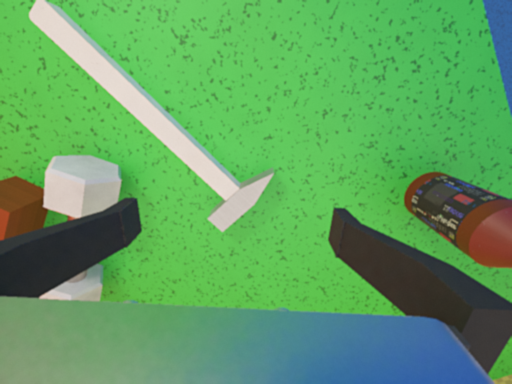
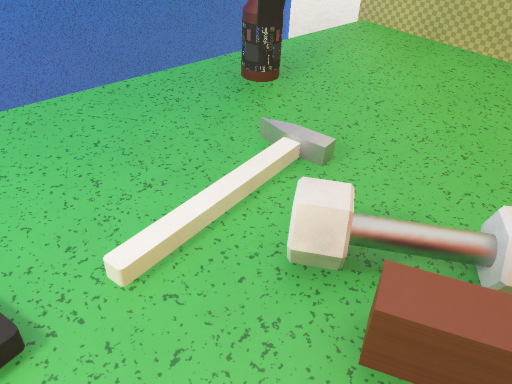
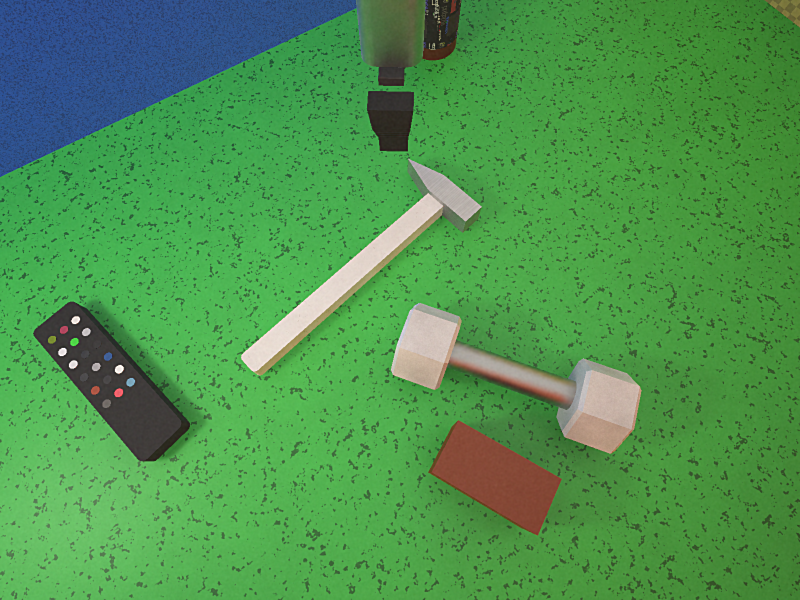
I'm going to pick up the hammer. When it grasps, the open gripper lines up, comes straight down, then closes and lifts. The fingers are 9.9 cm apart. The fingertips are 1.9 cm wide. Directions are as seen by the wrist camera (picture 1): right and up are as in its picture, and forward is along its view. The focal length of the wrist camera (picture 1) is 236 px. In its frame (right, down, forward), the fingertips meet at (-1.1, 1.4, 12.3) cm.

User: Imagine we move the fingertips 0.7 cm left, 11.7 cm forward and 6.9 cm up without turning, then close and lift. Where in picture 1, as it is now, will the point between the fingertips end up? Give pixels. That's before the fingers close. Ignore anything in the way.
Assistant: (238, 138)

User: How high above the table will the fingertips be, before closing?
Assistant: 0.7 cm

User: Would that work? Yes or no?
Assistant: No
